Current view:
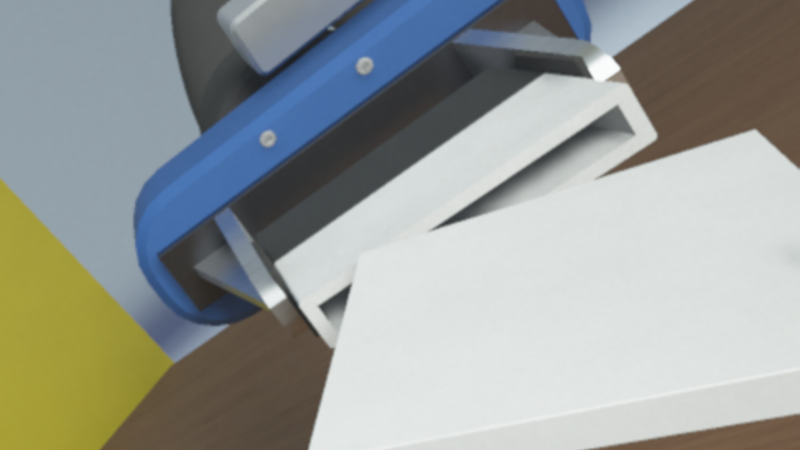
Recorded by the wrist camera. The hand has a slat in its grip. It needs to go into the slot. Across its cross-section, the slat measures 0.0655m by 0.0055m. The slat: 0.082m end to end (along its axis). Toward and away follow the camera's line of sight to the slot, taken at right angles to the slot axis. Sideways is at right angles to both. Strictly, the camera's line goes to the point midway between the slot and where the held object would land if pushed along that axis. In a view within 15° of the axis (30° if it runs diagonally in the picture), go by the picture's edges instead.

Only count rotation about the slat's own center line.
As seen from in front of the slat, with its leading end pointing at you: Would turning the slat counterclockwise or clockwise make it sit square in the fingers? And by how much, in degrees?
14° clockwise
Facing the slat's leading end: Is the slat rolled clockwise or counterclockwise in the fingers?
Counterclockwise
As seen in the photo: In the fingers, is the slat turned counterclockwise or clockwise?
Clockwise
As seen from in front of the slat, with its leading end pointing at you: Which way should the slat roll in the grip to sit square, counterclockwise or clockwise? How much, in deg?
14° clockwise
